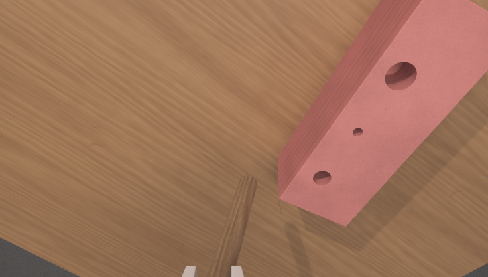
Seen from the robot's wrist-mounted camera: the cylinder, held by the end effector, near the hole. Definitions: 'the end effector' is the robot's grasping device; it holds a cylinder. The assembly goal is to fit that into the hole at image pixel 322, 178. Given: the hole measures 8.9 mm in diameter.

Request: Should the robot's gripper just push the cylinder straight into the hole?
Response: No. Swing the cylinder's rear end 6.4° right and 5.8° farther from the camera, pivoting on its tip. Shift the cylinder 35 mm right and 6 mm farther from the camera. Then guide it straight in.
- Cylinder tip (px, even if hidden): [248, 182]
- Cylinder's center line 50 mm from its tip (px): [224, 261]
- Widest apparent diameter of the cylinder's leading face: 16 px
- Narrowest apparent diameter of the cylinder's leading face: 13 px
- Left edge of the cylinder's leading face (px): [240, 182]
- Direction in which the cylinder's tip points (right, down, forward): [0.20, -0.43, 0.88]
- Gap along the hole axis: 9 mm
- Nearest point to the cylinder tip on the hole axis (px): [324, 189]
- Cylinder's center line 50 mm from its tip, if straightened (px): [241, 271]
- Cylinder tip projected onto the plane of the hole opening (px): [249, 171]
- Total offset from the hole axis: 36 mm
